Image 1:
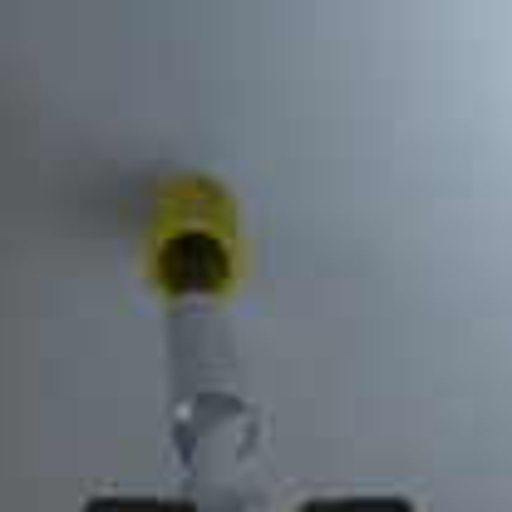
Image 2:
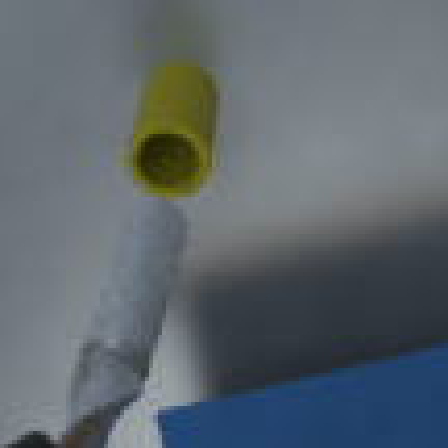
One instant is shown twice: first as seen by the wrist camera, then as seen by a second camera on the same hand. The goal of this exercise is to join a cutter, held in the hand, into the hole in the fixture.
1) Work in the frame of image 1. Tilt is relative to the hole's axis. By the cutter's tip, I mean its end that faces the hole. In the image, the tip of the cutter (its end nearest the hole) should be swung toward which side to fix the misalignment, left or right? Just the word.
right

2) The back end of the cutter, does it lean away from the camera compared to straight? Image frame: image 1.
No
